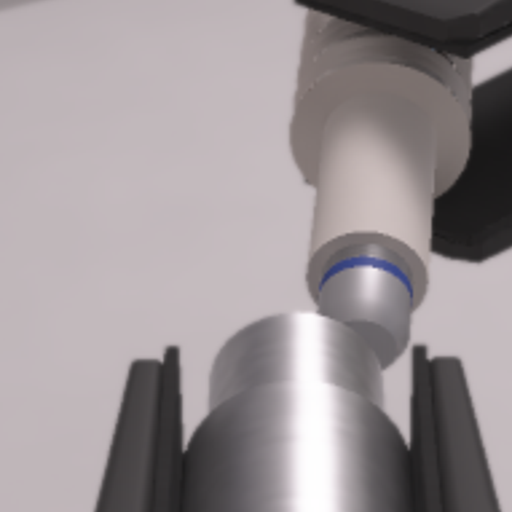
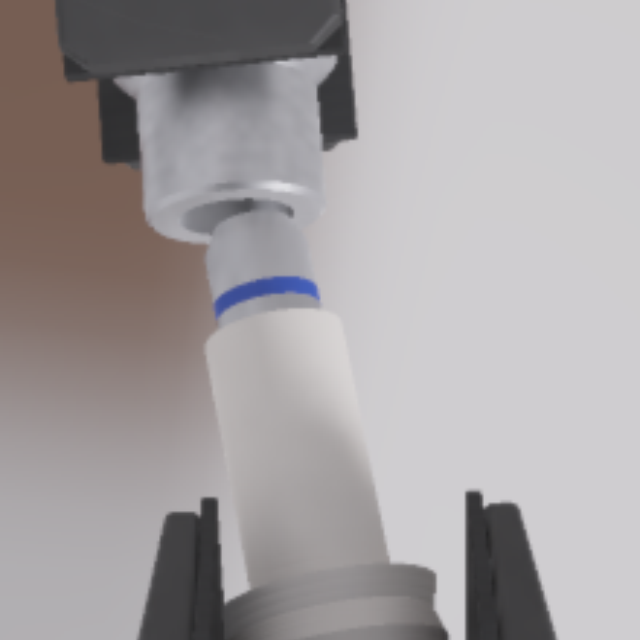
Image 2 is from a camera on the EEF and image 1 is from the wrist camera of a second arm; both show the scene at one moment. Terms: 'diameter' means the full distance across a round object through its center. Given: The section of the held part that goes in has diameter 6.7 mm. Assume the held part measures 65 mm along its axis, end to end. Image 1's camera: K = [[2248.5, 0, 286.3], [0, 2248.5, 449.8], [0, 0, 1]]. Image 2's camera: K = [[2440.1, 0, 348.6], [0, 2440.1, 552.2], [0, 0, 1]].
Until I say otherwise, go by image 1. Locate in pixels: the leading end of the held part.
(360, 348)
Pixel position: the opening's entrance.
(296, 382)
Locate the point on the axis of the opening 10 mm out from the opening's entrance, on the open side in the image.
(295, 304)
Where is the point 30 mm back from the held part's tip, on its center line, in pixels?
(382, 104)
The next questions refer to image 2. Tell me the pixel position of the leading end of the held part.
(252, 227)
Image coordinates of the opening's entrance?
(236, 217)
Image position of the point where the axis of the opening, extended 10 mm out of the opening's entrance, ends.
(248, 363)
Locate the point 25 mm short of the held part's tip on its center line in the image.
(323, 596)
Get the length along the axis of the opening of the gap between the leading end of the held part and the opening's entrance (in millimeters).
2 mm
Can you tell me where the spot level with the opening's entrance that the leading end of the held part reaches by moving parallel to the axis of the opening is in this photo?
(249, 193)
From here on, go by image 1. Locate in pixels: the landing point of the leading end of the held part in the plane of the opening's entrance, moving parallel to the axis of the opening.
(361, 366)
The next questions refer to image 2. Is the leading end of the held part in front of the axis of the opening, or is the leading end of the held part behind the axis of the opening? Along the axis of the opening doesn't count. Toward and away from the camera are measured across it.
in front
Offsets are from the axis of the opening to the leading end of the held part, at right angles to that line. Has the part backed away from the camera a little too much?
No
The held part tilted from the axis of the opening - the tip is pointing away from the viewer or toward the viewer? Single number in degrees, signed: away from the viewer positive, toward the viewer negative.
5
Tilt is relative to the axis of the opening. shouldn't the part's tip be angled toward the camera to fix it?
yes
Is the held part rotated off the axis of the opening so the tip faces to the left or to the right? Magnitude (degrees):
left, 6°
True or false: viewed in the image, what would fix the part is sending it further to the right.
False
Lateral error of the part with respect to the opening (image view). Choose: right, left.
Right
